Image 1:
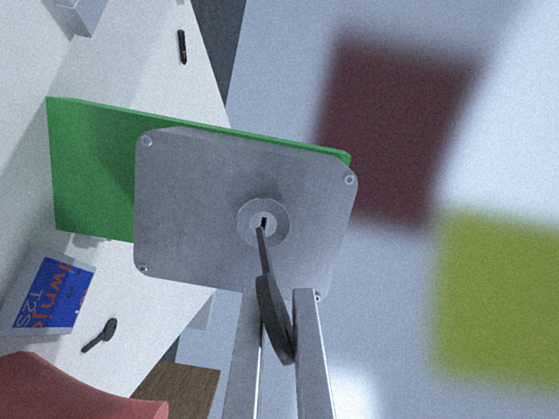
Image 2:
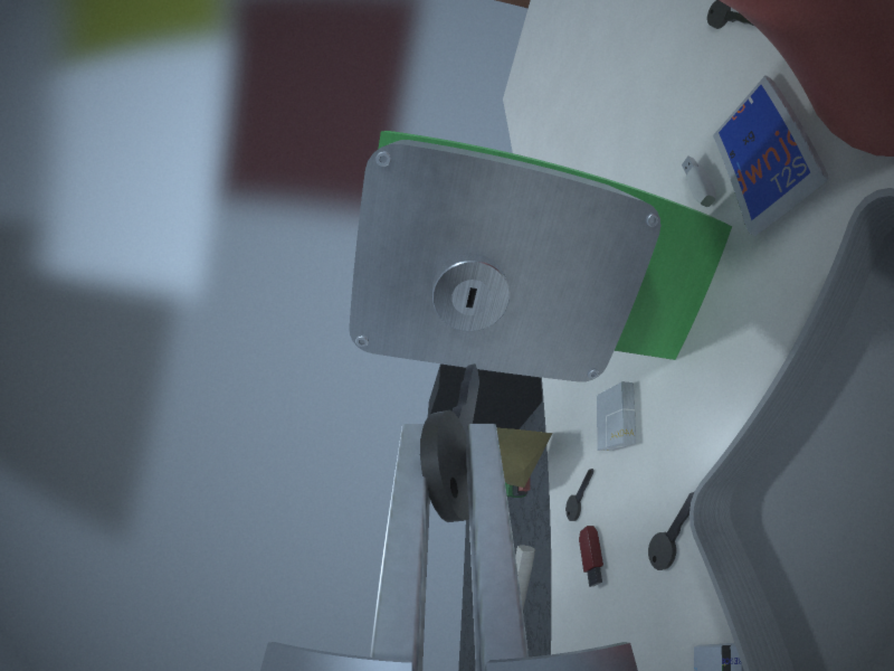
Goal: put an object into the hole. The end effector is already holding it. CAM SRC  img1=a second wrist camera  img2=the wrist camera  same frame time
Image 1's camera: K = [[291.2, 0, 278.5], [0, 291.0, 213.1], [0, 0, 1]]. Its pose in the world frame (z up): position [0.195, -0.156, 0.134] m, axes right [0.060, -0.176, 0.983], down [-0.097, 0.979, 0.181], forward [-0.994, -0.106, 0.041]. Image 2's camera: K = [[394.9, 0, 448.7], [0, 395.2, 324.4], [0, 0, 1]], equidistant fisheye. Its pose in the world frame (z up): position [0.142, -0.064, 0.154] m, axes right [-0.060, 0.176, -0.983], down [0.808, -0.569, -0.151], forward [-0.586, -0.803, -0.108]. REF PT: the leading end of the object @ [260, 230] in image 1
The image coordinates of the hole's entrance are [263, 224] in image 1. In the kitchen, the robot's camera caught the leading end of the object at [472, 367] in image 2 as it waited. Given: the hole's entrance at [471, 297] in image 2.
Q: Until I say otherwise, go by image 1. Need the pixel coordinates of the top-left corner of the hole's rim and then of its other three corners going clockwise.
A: [262, 216], [267, 217], [264, 232], [259, 231]

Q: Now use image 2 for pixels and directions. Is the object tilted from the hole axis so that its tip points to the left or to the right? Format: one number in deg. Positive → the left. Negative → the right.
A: -8.6

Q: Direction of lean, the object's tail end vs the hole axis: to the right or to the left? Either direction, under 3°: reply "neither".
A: left

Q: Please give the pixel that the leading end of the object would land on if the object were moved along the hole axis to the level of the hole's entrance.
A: [466, 320]

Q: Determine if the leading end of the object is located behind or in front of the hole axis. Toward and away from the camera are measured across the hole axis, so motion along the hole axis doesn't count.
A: behind

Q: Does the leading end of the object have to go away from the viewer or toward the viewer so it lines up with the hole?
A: toward

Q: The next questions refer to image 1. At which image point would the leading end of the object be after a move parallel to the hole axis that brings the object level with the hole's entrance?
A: [265, 207]

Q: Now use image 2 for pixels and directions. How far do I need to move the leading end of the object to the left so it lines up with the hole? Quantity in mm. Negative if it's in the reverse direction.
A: -3

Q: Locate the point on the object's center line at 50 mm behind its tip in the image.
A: [444, 492]

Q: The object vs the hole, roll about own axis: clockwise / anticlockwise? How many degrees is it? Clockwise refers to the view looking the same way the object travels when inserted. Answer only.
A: anticlockwise, 30.4°

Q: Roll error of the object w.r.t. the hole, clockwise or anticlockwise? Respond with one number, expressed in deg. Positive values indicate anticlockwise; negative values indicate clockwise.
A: 30.4

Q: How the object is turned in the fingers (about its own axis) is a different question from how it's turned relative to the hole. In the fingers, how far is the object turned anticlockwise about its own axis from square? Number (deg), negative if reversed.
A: 19.3

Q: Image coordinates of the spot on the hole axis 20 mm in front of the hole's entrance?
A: [476, 326]

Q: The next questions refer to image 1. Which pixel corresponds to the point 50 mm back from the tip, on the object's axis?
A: [282, 342]

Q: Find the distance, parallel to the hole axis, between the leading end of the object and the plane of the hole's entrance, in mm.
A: 28 mm

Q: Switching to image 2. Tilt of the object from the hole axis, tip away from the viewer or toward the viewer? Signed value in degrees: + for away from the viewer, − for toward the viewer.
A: 9.3

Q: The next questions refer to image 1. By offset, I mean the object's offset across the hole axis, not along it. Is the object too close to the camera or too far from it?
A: Too close

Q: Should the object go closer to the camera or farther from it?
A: Farther
